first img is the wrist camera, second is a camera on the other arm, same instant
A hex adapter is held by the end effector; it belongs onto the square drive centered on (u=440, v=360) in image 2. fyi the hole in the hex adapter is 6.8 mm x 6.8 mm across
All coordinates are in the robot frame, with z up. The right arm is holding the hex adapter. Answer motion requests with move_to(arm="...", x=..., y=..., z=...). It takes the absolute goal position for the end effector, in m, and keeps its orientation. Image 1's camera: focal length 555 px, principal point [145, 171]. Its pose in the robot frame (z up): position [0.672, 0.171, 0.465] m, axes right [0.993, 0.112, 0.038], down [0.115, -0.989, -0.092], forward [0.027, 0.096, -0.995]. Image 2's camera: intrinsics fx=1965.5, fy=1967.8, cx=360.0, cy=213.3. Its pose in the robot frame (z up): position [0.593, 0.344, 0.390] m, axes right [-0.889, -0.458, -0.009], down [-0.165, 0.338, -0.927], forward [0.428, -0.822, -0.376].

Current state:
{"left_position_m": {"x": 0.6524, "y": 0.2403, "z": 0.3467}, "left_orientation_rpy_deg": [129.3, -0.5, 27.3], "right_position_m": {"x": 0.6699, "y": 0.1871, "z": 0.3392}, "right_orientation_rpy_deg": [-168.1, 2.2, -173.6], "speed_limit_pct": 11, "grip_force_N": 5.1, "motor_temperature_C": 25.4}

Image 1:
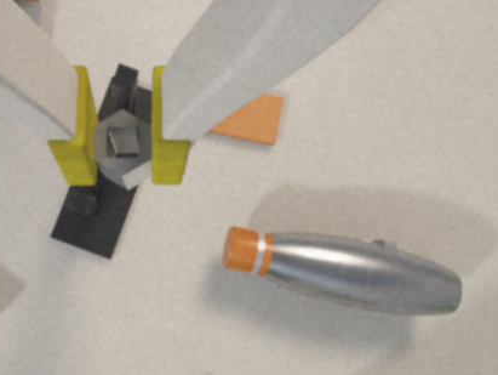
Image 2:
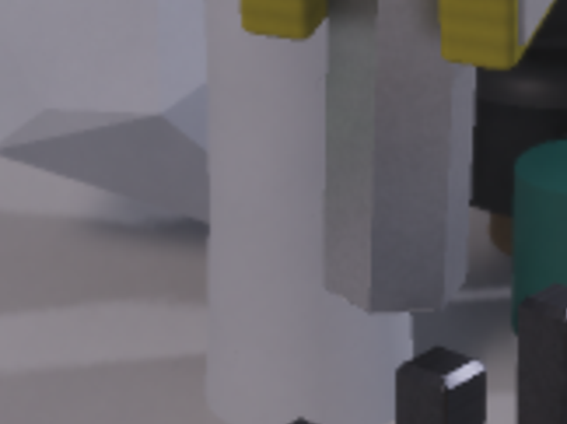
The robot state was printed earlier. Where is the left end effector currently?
{"x": 0.6524, "y": 0.2403, "z": 0.3467}
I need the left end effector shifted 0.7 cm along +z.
move_to(arm="left", x=0.6524, y=0.2403, z=0.3537)
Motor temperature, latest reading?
25.4 C
